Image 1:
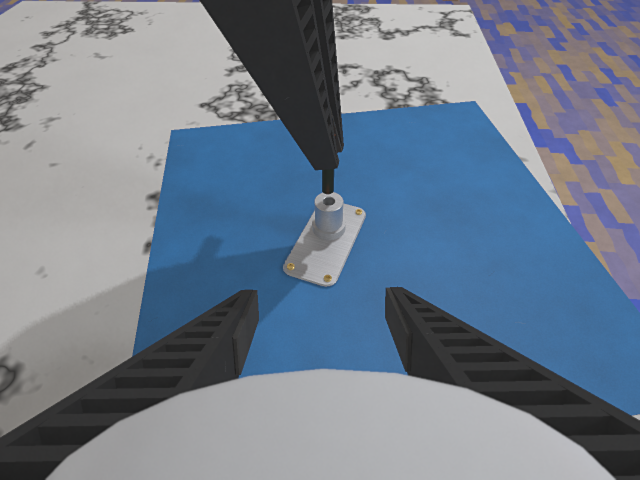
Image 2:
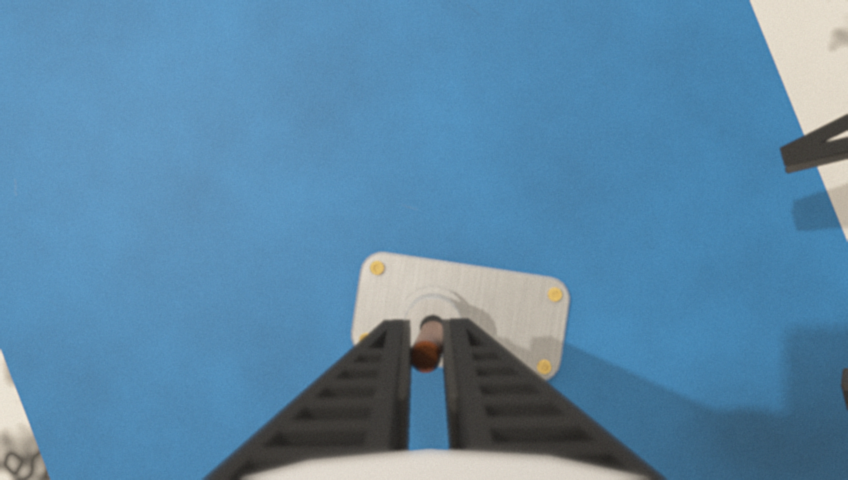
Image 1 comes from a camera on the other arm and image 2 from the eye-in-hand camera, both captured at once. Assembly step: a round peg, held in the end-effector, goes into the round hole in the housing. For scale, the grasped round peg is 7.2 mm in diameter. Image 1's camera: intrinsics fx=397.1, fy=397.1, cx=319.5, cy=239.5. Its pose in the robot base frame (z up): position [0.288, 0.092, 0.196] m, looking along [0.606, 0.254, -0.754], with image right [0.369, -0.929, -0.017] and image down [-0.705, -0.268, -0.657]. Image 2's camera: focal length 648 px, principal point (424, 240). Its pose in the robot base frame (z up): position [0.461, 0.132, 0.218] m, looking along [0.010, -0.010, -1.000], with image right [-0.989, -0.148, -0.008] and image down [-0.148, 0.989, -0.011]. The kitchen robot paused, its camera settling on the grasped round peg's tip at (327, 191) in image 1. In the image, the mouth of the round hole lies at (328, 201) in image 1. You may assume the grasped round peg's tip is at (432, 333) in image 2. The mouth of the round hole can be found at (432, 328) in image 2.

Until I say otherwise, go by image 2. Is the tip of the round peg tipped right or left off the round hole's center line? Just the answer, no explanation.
right
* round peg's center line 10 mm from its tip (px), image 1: (328, 178)
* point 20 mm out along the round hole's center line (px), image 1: (328, 175)
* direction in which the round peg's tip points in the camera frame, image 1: [0.00, 0.69, 0.72]
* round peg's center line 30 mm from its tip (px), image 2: (427, 350)
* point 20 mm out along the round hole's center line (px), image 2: (433, 337)
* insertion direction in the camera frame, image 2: [0.01, 0.01, 1.00]
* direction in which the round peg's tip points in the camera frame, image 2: [0.06, 0.01, 1.00]
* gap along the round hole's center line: 8 mm
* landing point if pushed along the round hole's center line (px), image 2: (432, 330)
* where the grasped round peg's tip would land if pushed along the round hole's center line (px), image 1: (327, 200)
